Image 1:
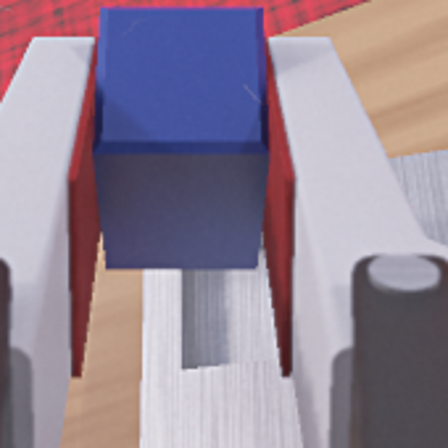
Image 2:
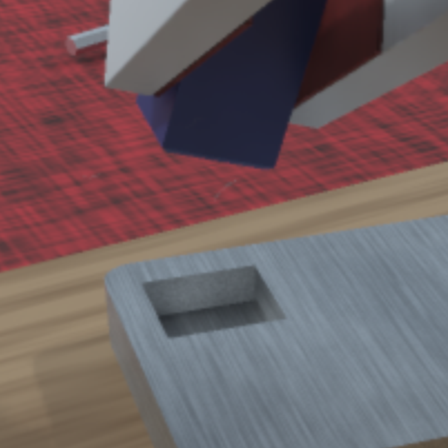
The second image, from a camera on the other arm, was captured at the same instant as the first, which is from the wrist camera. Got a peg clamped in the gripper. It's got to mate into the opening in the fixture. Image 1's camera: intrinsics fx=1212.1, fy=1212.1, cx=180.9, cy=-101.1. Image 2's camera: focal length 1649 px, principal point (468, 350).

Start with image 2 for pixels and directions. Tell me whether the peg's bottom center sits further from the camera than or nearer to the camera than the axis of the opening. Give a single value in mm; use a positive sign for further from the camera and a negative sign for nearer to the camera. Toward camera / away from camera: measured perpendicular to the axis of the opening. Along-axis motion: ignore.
0.3
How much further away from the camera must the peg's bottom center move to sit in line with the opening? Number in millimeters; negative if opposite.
-0.3
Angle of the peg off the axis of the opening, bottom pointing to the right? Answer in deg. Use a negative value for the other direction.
-18
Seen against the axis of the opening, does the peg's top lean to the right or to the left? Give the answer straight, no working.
Right
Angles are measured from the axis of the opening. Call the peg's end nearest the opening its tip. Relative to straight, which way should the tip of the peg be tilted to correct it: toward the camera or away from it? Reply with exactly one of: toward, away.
away
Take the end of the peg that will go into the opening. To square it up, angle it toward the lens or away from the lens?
Away from the lens
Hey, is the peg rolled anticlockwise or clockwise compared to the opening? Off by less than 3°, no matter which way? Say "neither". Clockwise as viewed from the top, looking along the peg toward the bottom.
neither
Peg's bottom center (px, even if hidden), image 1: (181, 203)
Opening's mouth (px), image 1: (245, 292)
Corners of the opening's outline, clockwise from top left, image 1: (180, 237), (308, 218), (317, 354), (180, 370)
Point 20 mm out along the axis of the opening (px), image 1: (199, 230)
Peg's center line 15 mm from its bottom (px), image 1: (181, 141)
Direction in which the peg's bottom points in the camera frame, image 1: [0.00, 0.64, 0.77]
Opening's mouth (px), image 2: (212, 300)
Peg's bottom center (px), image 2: (202, 140)
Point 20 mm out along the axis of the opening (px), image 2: (205, 183)
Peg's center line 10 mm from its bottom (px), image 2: (221, 77)
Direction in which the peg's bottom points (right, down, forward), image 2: [-0.33, 0.86, 0.39]
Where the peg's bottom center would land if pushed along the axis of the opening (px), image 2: (212, 299)
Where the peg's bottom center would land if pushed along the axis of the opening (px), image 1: (245, 290)
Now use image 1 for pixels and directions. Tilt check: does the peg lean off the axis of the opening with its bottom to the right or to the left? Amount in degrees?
Left, 19°
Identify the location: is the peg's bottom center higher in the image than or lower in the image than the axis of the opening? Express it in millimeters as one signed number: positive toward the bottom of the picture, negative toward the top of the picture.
-0.3
